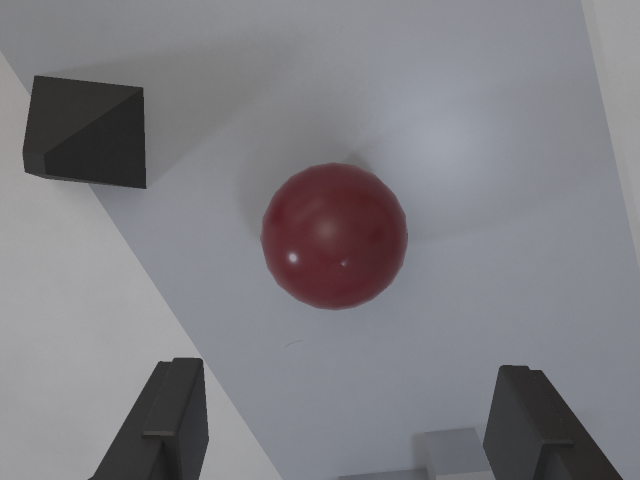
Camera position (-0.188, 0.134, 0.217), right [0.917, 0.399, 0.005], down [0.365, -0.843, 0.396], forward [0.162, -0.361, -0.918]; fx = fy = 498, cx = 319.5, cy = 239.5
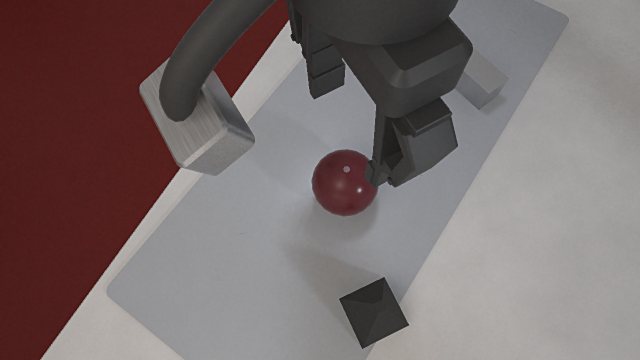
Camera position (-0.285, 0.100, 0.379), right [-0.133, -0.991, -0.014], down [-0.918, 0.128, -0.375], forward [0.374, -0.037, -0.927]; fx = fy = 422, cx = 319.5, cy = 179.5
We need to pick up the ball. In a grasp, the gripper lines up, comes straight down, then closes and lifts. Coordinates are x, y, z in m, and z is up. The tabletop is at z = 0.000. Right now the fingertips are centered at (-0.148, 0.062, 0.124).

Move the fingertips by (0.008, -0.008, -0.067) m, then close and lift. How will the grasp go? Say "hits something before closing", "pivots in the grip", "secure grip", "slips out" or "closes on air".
slips out
